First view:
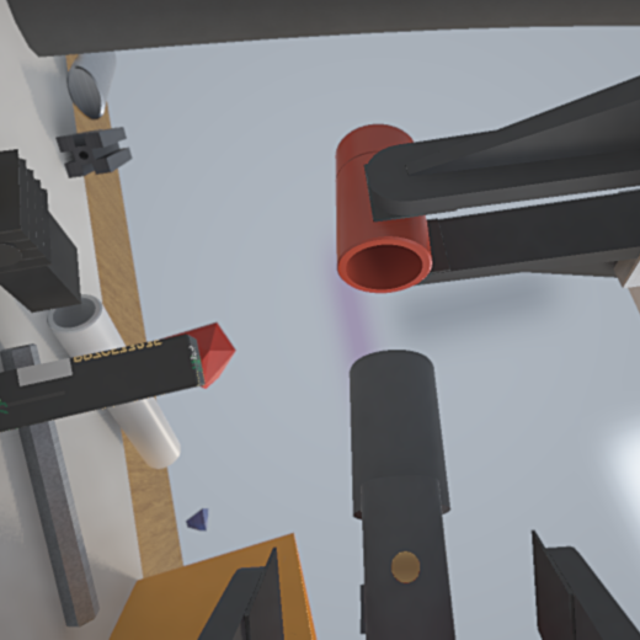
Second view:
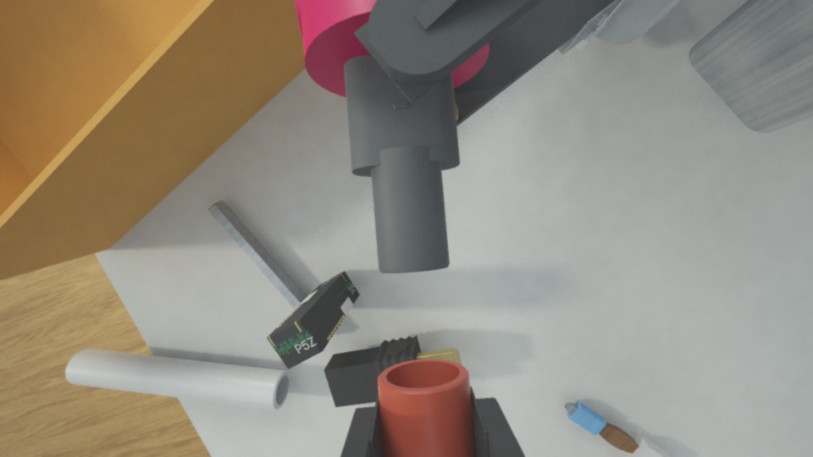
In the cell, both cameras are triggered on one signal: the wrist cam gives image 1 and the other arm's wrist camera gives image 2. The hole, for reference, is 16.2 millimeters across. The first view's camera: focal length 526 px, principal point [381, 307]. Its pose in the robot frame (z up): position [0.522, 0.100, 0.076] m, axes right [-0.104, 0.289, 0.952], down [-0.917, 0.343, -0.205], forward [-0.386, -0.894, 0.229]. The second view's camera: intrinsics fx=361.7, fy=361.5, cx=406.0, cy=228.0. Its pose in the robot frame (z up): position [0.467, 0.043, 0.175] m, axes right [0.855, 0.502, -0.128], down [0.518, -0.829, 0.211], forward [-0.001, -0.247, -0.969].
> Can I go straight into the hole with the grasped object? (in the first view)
Yes. It's lined up and straight, so guide it straight in.
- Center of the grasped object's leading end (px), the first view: [391, 367]
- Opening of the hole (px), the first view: [384, 268]
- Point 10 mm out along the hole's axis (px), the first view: [387, 309]
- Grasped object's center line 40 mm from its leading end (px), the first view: [409, 614]
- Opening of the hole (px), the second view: [422, 373]
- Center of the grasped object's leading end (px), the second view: [414, 269]
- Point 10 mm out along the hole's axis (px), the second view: [419, 327]
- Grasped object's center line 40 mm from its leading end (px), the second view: [399, 94]
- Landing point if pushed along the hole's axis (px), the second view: [422, 373]
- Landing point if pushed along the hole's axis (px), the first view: [384, 268]
